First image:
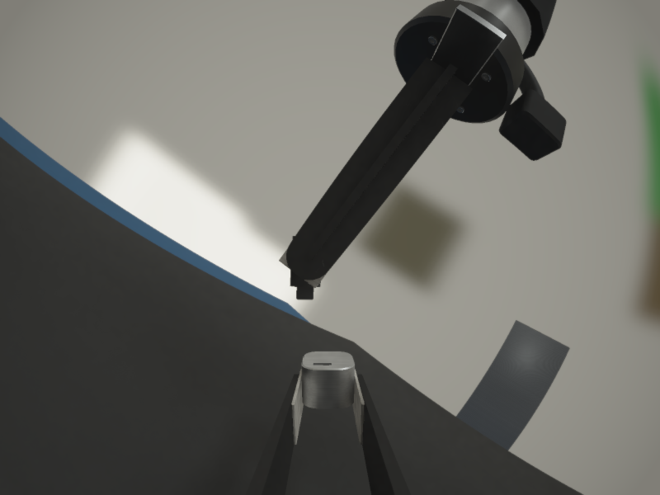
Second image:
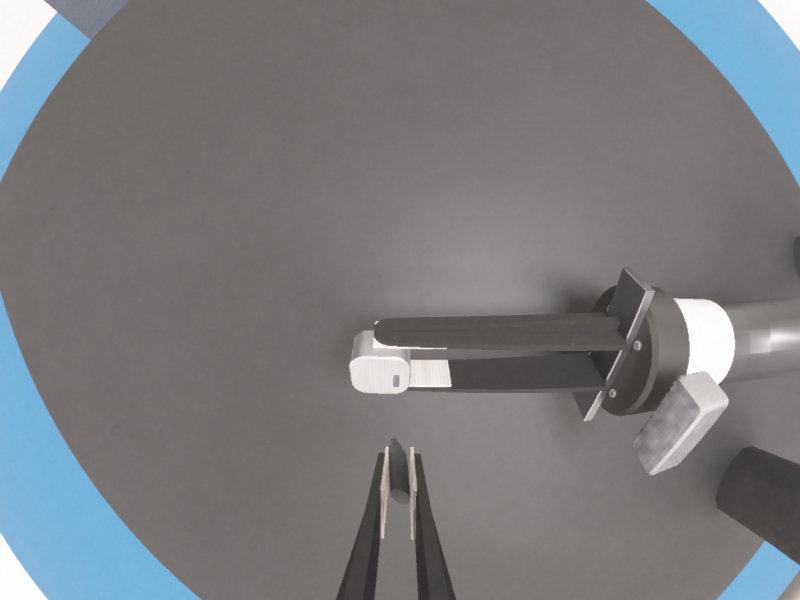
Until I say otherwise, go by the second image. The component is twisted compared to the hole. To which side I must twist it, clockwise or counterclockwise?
Clockwise
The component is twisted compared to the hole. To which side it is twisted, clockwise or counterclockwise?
Counterclockwise
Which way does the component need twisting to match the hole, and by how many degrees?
Clockwise, 23°
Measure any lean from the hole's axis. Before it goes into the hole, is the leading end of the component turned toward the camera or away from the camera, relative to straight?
away
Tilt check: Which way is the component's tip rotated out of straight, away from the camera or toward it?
The tip is rotated 4° away from the camera.
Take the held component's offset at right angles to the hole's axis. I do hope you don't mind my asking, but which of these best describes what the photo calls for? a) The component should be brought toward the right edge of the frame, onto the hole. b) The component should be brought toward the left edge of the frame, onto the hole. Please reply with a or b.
b
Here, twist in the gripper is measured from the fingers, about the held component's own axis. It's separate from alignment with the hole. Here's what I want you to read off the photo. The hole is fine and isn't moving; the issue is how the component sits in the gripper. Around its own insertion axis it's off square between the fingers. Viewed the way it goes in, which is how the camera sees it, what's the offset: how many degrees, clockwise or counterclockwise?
23 degrees counterclockwise
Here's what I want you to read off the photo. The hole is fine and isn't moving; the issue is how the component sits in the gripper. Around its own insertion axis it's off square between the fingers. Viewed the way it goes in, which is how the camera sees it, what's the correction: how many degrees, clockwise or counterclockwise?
23 degrees clockwise
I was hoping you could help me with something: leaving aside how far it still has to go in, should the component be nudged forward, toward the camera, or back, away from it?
forward
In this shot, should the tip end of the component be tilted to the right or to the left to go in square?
It should be tilted to the right.
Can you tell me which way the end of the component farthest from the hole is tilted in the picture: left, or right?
Right
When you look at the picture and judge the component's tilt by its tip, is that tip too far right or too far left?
The tip is too far left.
